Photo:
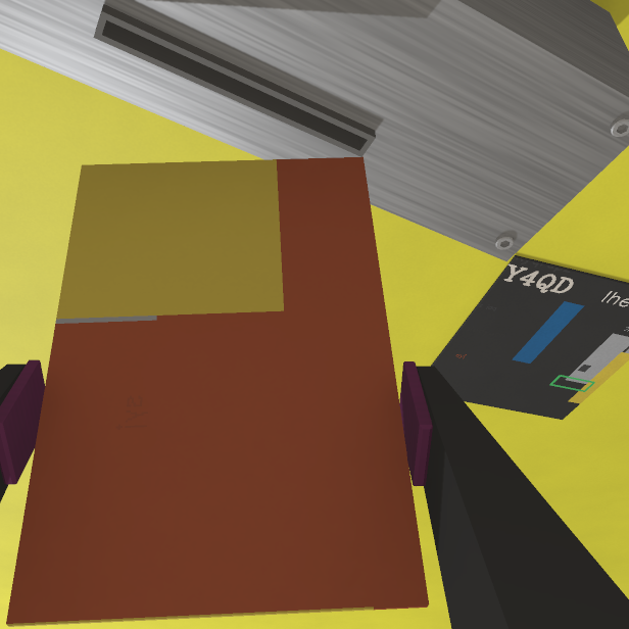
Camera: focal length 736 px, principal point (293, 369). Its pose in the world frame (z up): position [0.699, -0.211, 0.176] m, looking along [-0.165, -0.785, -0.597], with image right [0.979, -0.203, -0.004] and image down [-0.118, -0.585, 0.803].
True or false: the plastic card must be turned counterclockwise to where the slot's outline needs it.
False
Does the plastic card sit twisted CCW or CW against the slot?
It sits twisted 27° CCW.
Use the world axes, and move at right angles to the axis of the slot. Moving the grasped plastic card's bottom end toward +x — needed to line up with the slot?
Yes
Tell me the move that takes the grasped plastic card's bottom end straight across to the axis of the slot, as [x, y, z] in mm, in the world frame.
[4.4, 4.7, 0.0]
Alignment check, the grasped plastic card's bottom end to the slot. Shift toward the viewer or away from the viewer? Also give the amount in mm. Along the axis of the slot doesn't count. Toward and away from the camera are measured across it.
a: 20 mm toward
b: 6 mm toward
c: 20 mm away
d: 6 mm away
b
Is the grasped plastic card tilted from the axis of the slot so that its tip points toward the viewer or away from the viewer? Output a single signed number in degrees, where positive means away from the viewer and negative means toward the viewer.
-3
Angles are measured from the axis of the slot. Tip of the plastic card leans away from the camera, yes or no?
No
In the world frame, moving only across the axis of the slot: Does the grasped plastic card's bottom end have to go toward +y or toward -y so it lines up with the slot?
+y
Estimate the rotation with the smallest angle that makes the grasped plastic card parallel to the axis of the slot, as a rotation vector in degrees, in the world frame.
[-4, -2, 0]
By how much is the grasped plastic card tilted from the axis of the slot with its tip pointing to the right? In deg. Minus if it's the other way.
-3
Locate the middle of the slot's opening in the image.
(243, 90)
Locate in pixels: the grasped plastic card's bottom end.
(223, 162)
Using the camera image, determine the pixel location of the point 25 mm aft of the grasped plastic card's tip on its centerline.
(222, 259)
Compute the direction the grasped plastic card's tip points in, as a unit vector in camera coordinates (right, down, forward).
[-0.05, -0.83, 0.55]
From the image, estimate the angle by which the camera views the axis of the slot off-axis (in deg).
33
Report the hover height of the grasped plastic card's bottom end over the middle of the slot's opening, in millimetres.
15
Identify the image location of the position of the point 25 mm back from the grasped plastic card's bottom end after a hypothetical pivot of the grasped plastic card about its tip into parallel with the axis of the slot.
(214, 254)
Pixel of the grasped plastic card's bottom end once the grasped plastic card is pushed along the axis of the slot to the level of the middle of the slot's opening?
(227, 114)
